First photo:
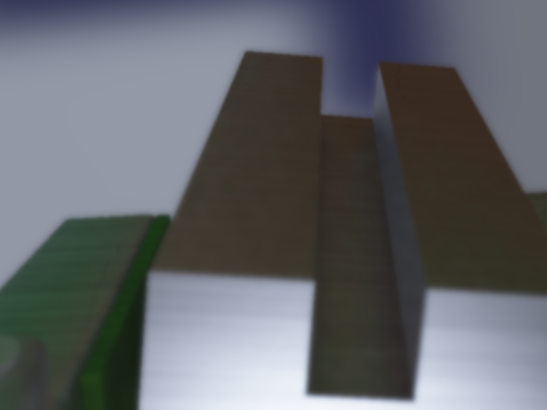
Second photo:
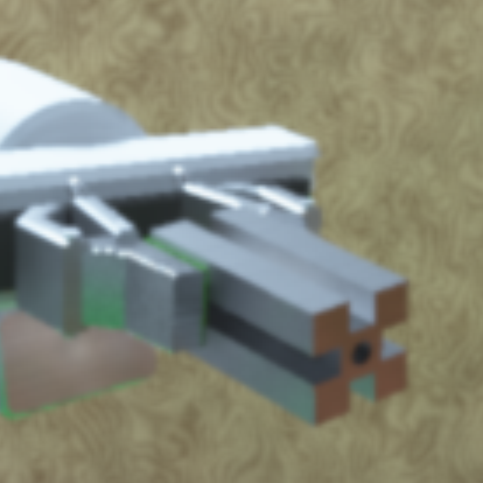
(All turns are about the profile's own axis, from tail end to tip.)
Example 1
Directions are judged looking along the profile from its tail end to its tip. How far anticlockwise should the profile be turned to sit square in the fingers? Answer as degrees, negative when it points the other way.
7
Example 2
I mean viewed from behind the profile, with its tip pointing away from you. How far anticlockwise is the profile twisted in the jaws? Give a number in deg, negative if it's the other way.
-7
